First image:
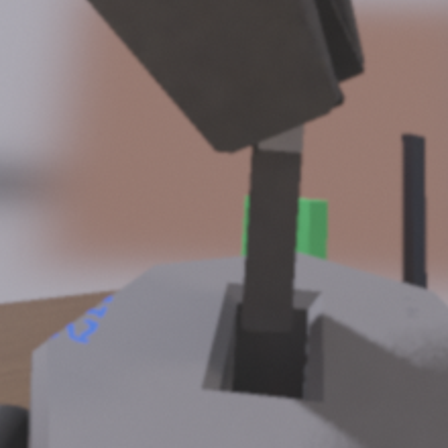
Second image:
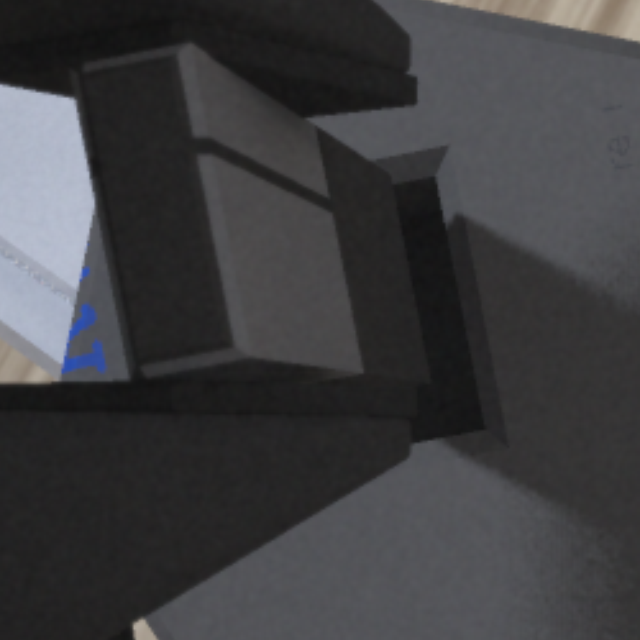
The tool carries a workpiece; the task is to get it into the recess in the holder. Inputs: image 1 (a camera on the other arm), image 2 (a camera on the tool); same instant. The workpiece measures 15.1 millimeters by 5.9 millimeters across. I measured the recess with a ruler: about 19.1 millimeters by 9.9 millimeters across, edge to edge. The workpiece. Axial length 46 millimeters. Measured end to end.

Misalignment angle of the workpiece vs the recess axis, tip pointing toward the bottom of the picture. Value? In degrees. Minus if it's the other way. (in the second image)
0
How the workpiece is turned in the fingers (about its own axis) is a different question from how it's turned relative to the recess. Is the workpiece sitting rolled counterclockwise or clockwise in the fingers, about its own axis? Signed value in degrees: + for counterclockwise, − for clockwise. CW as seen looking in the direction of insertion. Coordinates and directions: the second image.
11
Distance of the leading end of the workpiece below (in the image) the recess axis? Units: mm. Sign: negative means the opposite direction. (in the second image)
-2
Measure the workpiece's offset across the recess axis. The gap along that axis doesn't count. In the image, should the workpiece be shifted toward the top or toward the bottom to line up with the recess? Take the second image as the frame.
Toward the bottom
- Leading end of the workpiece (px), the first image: x=269, y=302
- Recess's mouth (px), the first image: x=269, y=334
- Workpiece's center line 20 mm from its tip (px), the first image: x=279, y=147
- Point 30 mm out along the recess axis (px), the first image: x=284, y=95
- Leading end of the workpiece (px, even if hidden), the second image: x=373, y=287
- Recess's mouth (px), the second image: x=390, y=314
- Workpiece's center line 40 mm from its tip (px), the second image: x=195, y=224
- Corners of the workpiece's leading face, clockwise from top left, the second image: x=327, y=202, x=383, y=191, x=418, y=373, x=363, y=384
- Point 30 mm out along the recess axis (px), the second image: x=278, y=279
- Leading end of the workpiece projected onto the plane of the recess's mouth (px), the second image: x=382, y=290
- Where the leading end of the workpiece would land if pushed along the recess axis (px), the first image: x=268, y=325
